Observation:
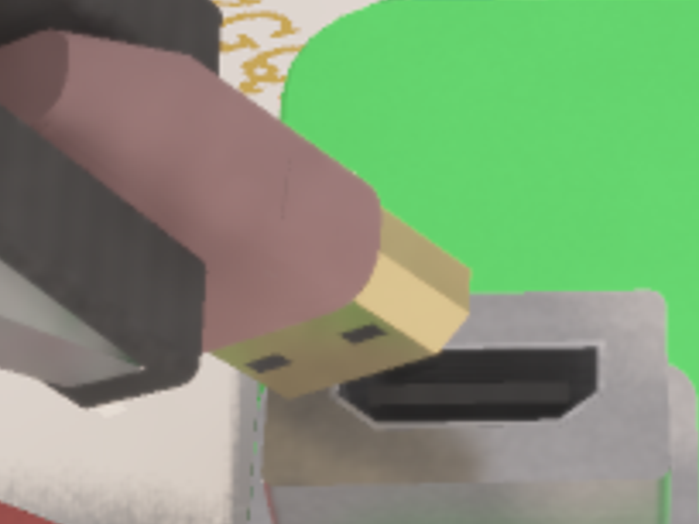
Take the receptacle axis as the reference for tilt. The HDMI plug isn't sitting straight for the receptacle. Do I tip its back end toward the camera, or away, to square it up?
Away

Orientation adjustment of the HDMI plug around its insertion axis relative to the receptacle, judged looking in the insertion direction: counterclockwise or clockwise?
counterclockwise

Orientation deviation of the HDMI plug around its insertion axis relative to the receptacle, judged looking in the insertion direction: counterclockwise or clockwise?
clockwise

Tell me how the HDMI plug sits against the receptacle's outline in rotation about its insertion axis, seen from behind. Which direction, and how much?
Clockwise, 2.0 degrees

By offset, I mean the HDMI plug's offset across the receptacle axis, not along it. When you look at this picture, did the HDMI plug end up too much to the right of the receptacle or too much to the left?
left

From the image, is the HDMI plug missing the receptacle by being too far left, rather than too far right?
Yes

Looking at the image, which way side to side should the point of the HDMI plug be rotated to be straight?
Left

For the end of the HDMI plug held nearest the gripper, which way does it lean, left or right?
left
